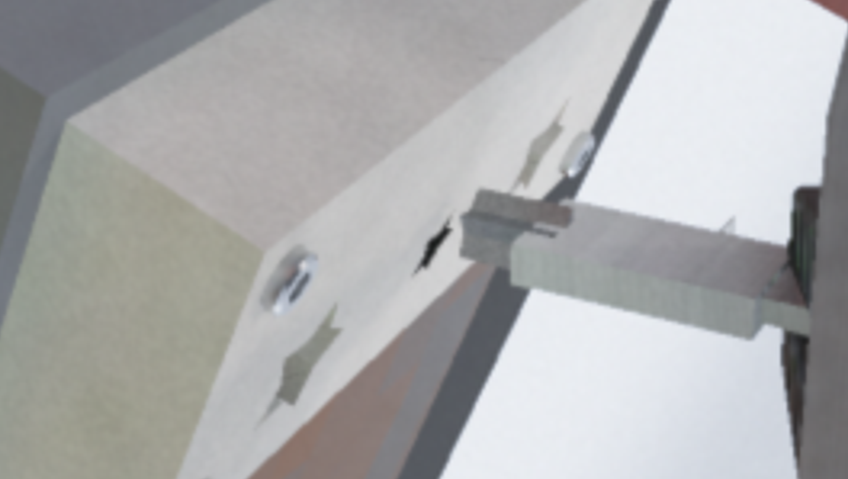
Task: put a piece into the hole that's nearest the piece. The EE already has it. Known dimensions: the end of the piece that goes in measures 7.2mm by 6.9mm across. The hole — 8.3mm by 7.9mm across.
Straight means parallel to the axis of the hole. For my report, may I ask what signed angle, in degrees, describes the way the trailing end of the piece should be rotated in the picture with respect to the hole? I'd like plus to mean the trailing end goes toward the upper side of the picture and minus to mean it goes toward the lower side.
-17.7°
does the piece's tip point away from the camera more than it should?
yes
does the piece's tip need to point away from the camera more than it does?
no
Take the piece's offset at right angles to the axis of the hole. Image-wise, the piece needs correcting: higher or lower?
Lower
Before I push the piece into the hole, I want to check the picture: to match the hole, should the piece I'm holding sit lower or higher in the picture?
lower
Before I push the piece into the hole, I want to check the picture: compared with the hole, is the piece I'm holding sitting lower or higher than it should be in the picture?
higher
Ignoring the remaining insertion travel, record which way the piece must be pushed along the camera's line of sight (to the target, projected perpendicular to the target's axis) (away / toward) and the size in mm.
Away, 5.7 mm
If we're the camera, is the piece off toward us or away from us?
toward us
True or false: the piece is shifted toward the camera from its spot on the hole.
True
